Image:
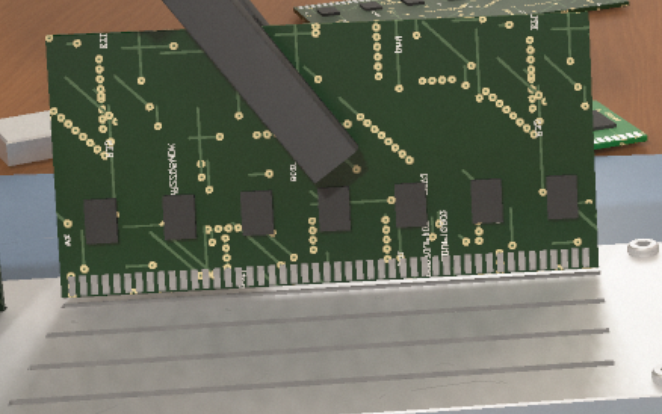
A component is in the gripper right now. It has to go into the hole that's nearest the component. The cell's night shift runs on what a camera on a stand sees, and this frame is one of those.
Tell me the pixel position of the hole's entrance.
(335, 289)
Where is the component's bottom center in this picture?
(334, 282)
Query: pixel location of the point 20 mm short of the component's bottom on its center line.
(328, 175)
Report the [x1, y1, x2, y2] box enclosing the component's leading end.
[76, 267, 585, 297]
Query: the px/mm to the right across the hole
5.5
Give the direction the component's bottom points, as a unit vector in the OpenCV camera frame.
[0.03, 1.00, 0.08]
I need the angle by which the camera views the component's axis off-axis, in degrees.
78°
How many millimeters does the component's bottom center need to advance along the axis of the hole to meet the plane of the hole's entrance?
1.4 mm
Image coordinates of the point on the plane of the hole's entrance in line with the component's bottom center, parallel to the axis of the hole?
(334, 289)
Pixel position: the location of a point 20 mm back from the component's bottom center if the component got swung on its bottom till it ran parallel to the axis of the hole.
(326, 180)
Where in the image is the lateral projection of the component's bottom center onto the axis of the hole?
(334, 281)
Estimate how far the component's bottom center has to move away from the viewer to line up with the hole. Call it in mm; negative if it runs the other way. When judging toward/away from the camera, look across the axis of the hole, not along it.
+0.2
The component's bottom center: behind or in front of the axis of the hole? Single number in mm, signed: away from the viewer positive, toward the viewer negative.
-0.2
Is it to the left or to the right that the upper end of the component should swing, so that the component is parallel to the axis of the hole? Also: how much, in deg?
Left, 1°
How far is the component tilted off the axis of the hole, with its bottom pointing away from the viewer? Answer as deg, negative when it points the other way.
-10
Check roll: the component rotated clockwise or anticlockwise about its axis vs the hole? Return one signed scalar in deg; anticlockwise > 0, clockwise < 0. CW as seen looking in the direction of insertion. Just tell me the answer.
0
